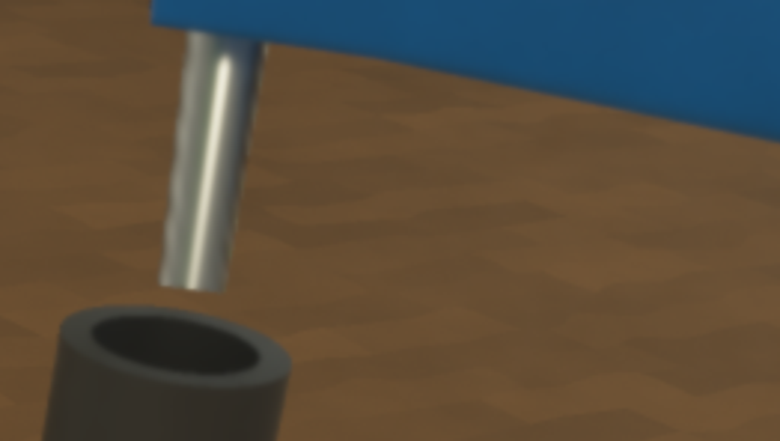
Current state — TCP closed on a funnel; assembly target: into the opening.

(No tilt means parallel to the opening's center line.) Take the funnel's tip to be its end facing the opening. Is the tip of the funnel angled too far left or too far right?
Too far right
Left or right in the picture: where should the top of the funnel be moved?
Right
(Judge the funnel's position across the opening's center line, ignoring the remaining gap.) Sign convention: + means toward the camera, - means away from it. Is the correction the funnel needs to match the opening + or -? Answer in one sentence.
The correction is -.
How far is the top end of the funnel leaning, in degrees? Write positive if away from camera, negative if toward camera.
+17.7°
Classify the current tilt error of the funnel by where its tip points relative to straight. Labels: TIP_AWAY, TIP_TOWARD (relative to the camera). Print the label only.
TIP_TOWARD
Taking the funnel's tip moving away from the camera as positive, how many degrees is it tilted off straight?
-17.7°
